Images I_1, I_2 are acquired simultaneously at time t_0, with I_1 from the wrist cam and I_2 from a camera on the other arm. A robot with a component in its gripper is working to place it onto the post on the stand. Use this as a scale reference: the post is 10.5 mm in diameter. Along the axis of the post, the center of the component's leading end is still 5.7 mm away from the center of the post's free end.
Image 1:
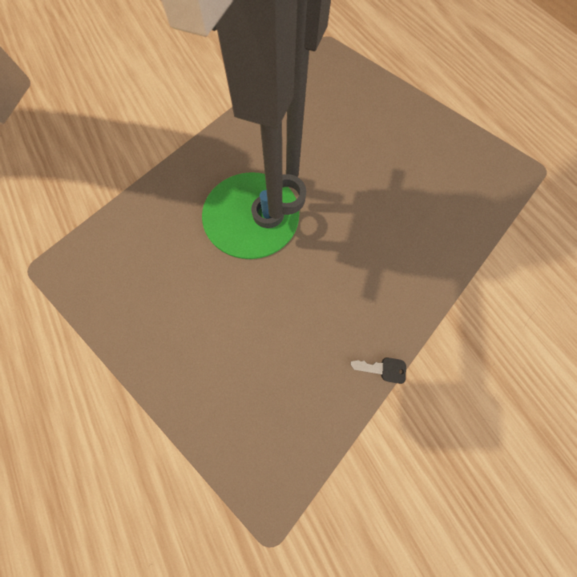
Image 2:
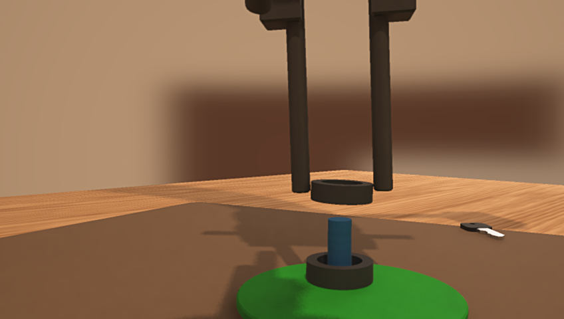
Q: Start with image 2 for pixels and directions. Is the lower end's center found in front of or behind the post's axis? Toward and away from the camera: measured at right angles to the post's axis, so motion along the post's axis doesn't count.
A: Behind

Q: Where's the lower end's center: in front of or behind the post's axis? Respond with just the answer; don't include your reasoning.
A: Behind

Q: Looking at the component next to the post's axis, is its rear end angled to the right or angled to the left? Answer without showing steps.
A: Right

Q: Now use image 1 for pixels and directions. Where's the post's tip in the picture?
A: (266, 195)

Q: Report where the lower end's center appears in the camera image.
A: (286, 198)

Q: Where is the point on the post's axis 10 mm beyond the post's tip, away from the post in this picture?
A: (265, 187)

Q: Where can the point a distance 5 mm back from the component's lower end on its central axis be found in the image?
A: (286, 194)

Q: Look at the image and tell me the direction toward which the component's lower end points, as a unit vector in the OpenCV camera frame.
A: [0.00, 0.23, 0.97]

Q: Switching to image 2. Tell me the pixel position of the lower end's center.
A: (341, 200)

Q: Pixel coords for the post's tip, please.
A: (339, 219)

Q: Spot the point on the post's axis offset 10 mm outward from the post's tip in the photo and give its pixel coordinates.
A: (339, 196)

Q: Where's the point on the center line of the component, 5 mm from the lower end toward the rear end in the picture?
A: (341, 190)

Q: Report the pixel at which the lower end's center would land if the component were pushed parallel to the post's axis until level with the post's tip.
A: (341, 212)

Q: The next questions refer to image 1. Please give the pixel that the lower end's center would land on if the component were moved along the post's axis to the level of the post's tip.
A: (286, 202)

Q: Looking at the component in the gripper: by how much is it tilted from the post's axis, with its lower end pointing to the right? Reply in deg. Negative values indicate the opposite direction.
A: 0.8
